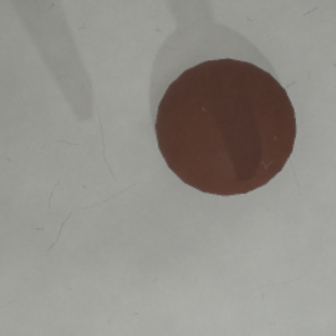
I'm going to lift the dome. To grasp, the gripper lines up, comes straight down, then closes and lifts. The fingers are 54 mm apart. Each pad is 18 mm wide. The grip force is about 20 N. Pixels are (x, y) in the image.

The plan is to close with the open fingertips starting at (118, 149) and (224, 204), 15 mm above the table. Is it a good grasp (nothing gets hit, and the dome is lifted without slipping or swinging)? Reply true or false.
false
